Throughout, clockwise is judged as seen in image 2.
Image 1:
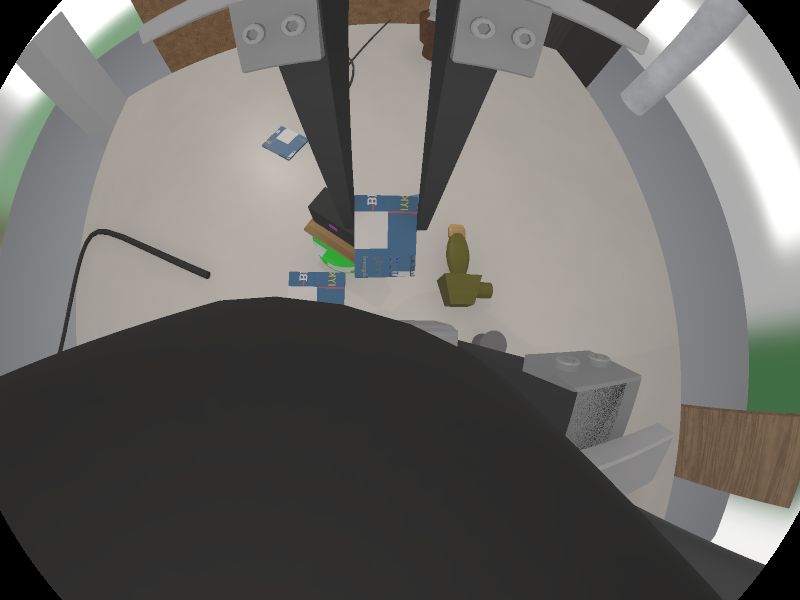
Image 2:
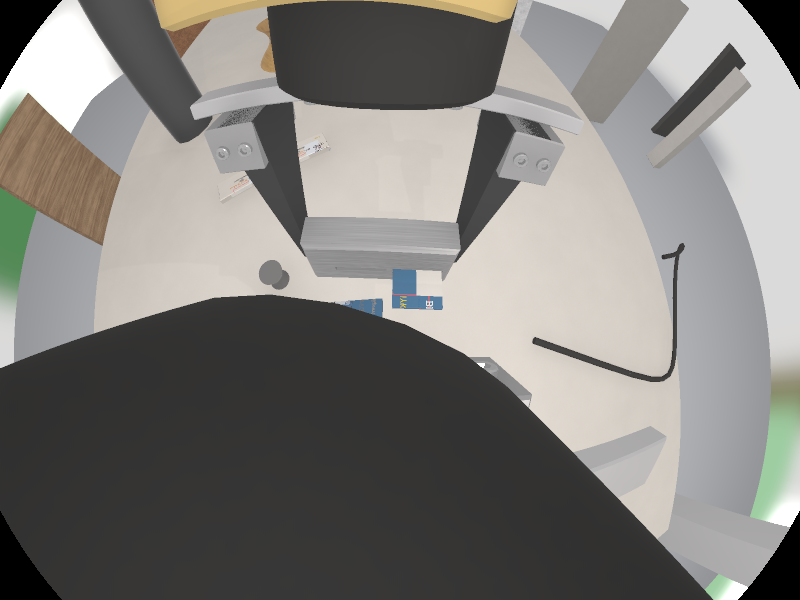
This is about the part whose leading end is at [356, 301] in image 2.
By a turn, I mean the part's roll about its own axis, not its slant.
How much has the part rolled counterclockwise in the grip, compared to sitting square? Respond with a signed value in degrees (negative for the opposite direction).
10
